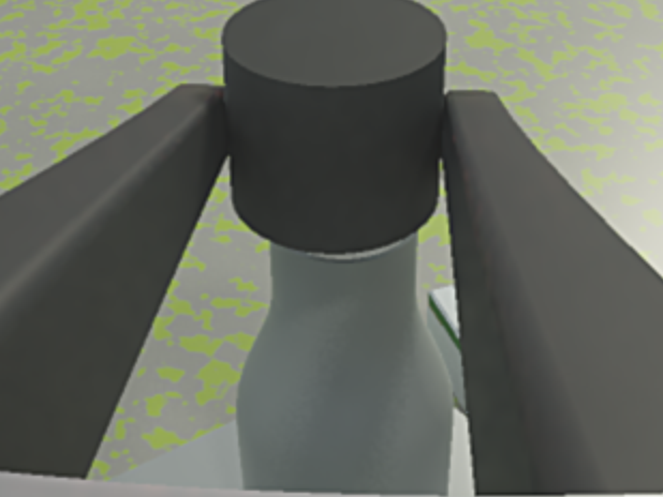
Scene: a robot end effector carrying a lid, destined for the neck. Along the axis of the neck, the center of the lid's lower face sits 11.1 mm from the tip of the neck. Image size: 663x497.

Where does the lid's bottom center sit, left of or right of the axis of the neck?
Left
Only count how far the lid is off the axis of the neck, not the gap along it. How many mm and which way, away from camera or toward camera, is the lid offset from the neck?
11.4 mm toward the camera.
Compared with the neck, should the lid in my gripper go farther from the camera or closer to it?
It should go farther from the camera.
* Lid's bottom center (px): (335, 193)
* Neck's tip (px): (343, 215)
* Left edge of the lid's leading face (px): (231, 193)
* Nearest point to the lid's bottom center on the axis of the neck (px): (343, 141)
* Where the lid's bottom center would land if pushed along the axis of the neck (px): (336, 269)
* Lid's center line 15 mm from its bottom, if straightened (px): (334, 79)
